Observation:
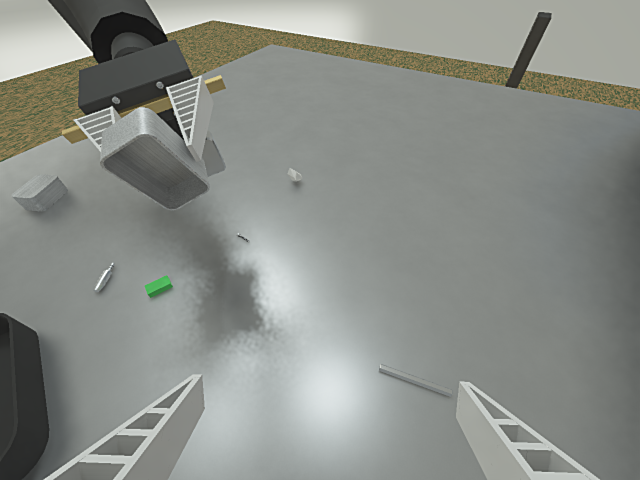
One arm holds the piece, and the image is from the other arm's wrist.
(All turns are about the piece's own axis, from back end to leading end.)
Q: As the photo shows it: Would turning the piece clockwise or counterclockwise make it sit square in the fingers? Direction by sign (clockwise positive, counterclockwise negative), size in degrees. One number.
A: 14.6

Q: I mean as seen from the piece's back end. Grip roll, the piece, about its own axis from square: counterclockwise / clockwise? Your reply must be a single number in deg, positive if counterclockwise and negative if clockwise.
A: -14.6

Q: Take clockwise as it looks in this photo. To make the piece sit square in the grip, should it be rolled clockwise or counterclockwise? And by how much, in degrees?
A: 14.6° clockwise
